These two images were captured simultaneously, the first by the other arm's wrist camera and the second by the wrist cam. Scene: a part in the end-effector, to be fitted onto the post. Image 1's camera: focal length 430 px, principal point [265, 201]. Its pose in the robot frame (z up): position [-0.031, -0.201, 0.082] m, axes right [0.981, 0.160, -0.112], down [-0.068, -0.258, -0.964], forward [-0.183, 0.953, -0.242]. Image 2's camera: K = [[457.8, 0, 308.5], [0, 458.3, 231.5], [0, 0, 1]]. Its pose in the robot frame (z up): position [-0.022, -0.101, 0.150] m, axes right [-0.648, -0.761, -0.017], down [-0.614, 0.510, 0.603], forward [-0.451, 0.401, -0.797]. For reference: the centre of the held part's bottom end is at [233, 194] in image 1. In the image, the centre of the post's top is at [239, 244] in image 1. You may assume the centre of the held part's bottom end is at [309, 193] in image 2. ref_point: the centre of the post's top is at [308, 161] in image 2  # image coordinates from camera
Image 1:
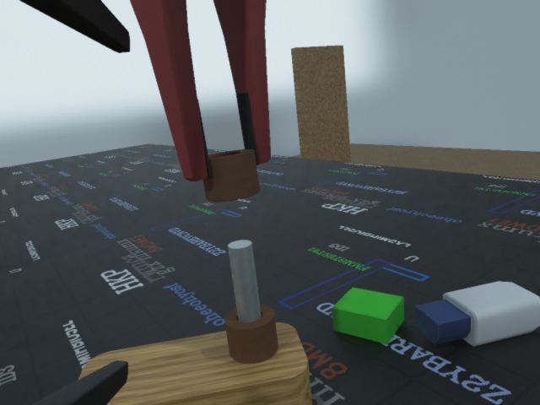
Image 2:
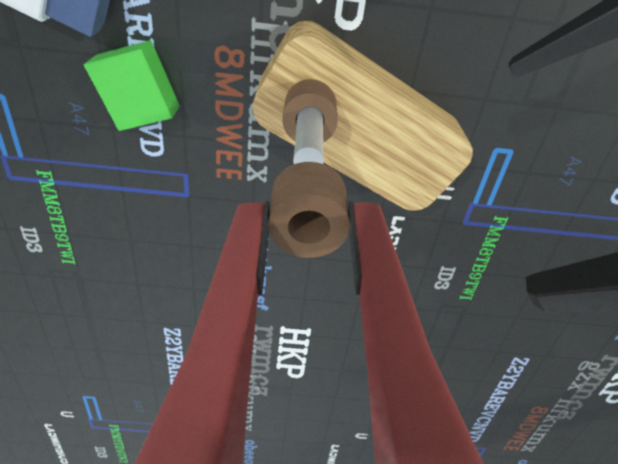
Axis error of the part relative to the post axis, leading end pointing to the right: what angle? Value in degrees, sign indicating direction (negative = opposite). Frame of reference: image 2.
-1.0
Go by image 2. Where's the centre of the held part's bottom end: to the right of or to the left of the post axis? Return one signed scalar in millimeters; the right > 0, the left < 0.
0.4
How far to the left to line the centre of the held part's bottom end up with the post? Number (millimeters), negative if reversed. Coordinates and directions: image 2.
0.4
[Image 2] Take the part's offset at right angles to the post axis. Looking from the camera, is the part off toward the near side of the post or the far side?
Near side
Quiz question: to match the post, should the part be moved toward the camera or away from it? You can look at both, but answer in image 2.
Away from it
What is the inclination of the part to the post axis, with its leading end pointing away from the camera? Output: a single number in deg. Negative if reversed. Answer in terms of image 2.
-1.9
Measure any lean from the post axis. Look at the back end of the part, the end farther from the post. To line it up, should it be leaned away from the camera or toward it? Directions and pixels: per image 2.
Toward it
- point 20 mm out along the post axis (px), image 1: [232, 191]
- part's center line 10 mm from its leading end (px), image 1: [228, 167]
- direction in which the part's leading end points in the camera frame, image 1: [0.15, 0.96, 0.23]
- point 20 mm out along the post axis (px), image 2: [307, 198]
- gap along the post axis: 18.8 mm
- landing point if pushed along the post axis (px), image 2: [310, 158]
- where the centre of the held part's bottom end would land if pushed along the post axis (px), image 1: [240, 244]
